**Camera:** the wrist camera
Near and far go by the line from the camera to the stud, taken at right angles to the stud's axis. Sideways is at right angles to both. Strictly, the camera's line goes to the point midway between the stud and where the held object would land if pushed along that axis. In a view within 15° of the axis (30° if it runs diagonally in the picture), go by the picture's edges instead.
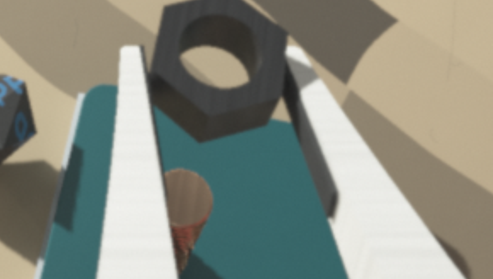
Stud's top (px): (182, 197)
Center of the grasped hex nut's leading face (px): (209, 81)
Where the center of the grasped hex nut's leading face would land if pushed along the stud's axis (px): (180, 168)

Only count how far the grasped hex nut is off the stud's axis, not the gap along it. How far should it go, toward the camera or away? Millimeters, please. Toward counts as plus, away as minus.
+5.3 mm

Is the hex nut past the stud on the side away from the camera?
Yes

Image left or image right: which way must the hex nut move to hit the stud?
Image right

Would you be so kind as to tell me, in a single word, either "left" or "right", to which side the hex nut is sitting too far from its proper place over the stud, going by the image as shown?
left
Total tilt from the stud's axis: 0°
